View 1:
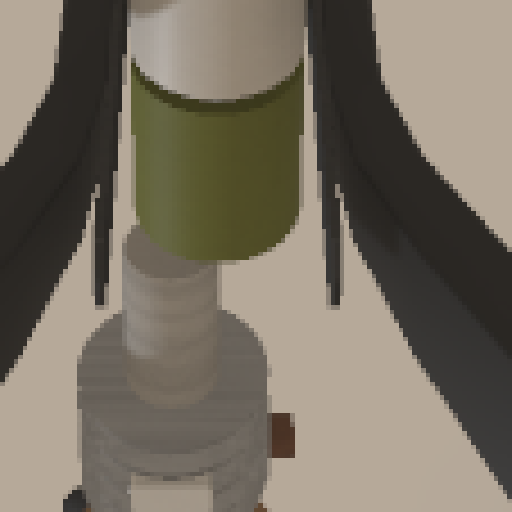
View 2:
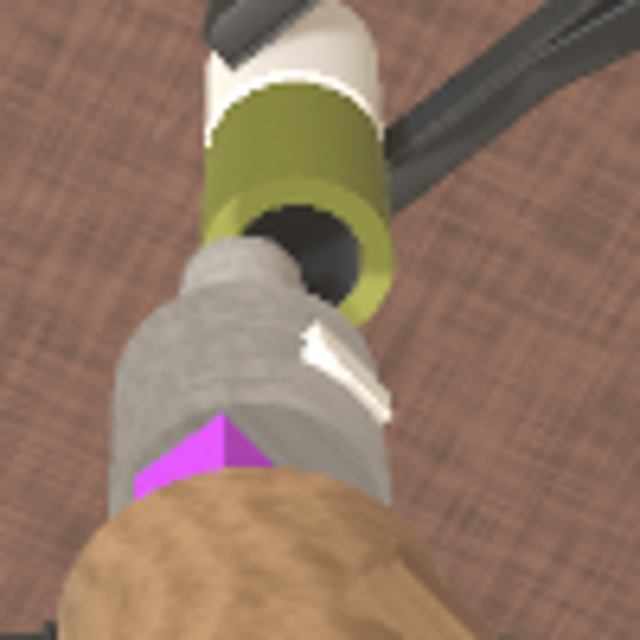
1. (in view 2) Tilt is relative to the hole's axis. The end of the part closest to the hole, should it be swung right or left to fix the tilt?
It should be swung right.
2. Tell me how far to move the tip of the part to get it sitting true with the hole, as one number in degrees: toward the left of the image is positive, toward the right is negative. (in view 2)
-2°
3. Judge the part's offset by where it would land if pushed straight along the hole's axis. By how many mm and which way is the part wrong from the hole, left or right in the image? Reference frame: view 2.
3.9 mm left
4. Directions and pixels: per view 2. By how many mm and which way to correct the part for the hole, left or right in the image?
3.9 mm right
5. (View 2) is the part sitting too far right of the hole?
no
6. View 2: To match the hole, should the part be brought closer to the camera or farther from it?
Farther
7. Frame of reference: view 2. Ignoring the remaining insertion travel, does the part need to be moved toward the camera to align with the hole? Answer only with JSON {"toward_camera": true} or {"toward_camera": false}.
{"toward_camera": false}
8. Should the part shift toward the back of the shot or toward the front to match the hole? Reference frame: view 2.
Toward the back
